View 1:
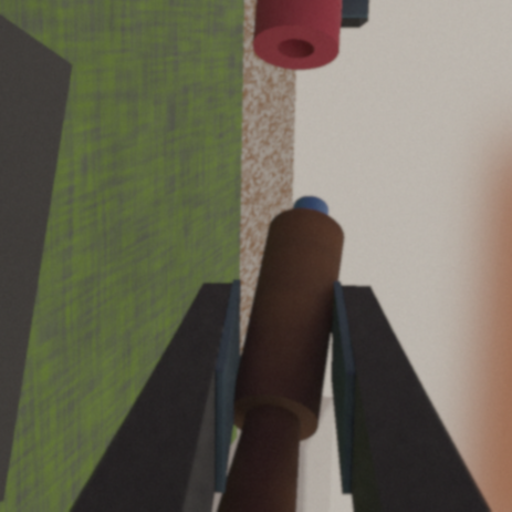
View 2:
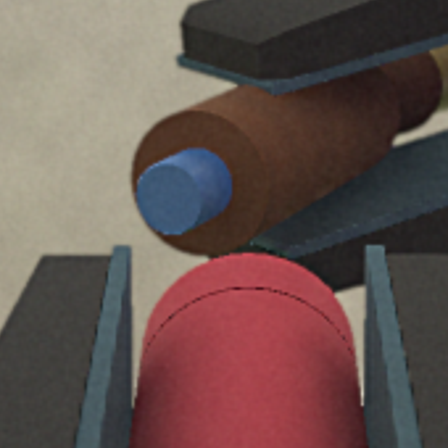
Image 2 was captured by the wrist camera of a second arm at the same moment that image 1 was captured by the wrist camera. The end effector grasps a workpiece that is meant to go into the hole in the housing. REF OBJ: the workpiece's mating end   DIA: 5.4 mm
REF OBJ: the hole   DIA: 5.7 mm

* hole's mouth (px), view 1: (295, 48)
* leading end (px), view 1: (311, 207)
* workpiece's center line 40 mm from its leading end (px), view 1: (268, 449)
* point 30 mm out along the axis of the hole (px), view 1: (284, 234)
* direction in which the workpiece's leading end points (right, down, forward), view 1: [0.14, -0.71, 0.69]
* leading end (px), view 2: (168, 199)
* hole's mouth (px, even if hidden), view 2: (248, 355)
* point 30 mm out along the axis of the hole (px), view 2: (248, 214)
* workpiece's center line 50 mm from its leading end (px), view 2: (390, 85)
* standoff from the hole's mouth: 24 mm
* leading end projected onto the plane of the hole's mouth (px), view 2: (155, 307)
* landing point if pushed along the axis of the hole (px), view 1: (318, 67)

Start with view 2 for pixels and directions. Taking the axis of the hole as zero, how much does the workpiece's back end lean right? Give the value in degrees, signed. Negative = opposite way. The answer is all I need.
22

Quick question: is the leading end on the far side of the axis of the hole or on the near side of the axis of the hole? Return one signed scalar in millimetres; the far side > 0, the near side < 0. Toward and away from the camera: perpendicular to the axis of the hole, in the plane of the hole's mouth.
-3

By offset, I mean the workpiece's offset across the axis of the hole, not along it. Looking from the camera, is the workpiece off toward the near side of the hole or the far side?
Near side

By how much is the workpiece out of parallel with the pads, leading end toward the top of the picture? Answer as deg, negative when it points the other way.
8

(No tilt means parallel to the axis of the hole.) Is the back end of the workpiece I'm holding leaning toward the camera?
No.

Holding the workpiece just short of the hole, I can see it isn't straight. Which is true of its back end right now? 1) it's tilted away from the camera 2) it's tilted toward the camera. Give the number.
1

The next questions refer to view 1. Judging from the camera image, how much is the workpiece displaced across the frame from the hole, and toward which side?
4 mm toward the right

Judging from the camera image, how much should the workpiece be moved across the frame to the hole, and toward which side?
4 mm toward the left

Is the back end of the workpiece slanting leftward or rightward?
It slants leftward.
